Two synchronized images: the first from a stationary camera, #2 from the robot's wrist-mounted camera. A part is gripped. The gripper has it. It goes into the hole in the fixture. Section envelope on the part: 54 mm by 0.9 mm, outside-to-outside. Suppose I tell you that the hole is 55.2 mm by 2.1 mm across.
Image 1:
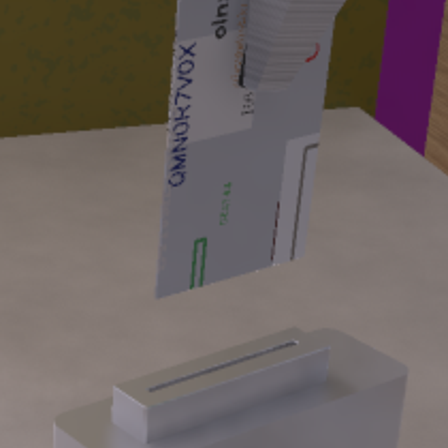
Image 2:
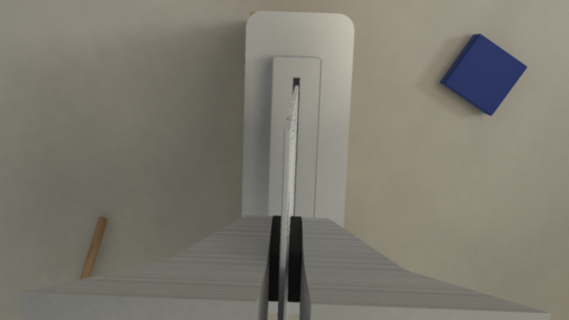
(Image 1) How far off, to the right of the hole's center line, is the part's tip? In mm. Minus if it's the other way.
0.0

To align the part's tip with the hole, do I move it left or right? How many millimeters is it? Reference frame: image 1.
0.0 mm

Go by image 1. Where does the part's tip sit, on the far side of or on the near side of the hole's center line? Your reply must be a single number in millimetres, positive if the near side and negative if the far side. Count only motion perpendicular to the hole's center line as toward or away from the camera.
0.0
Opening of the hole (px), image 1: (223, 365)
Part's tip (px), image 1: (230, 277)
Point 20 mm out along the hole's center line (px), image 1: (228, 303)
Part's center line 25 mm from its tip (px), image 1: (239, 195)
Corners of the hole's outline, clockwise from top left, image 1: (147, 388), (292, 340), (297, 343), (151, 391)
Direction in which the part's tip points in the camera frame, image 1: [0.02, 0.87, 0.50]
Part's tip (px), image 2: (293, 178)
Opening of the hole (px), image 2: (293, 160)
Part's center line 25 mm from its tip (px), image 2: (291, 200)
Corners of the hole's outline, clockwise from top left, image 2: (293, 78), (299, 79), (293, 237), (287, 237)
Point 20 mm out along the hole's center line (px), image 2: (293, 172)
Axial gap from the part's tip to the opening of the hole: 28.1 mm
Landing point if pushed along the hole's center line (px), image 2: (293, 160)
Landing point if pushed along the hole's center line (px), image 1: (224, 365)
